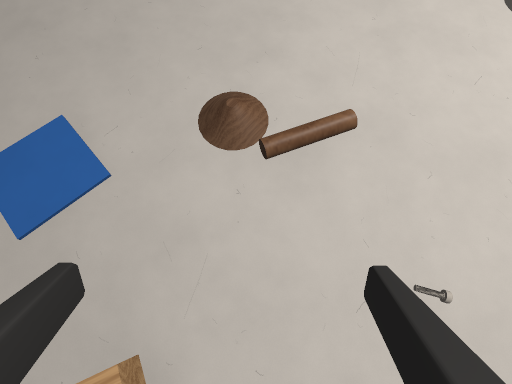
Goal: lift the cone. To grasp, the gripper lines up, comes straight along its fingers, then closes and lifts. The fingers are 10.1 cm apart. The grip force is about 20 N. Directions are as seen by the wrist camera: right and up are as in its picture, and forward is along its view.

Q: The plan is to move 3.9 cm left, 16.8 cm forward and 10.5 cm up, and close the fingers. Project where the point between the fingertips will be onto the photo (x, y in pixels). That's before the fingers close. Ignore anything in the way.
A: [203, 114]

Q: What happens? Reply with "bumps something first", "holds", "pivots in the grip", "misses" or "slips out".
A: bumps something first
